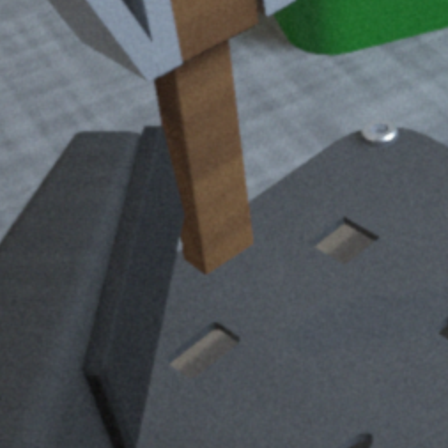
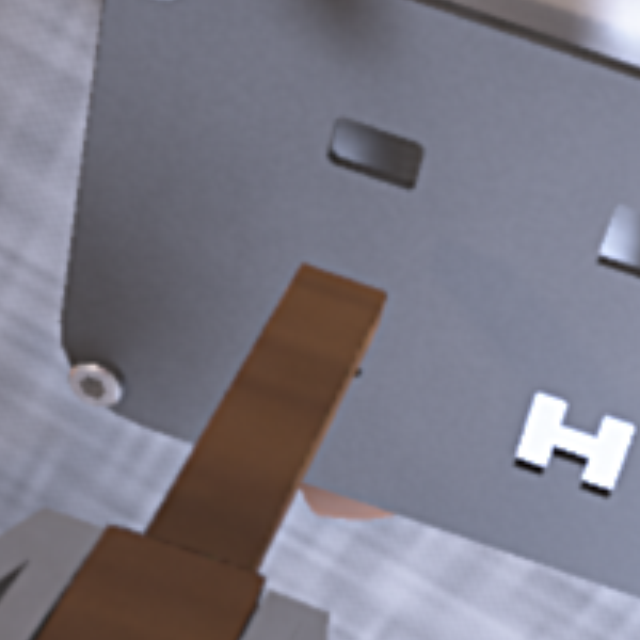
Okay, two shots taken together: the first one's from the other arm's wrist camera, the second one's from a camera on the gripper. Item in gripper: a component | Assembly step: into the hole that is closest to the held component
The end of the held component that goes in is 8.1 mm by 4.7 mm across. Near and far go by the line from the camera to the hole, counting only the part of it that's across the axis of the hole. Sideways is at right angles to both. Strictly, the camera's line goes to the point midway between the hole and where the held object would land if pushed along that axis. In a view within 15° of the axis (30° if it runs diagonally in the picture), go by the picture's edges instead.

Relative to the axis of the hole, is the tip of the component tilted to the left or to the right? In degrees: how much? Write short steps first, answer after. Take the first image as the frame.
Tip at (219, 253)
30 mm back along its center line: (191, 59)
If it were straight, that would be at (181, 61)
The difference has a component of 10.4 px to the right
At about 8.99 px/mm, that's 10.4 / 8.99 = 1.2 mm
Its tail end leans asin(1.2 / 30) = 2° that way, so its tip points to the left
So: 2 degrees left
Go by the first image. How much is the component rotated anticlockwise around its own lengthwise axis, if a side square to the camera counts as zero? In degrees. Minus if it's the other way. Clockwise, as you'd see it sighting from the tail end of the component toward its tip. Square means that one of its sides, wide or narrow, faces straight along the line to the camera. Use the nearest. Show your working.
Across its tip, its midline runs from (197, 267) to (240, 239)
Square to the camera, that would run from (191, 257) to (247, 248)
So it's rolled about 34° anticlockwise
So: 34
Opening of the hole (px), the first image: (203, 349)
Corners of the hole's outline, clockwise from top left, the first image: (163, 359), (214, 319), (243, 339), (191, 380)
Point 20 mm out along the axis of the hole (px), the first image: (179, 242)
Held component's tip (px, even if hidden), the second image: (341, 292)
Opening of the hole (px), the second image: (375, 153)
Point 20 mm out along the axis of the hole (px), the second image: (295, 275)
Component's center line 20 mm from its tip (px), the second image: (255, 453)
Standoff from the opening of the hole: 17.0 mm
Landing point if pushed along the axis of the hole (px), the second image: (404, 188)
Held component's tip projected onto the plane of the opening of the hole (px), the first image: (237, 343)
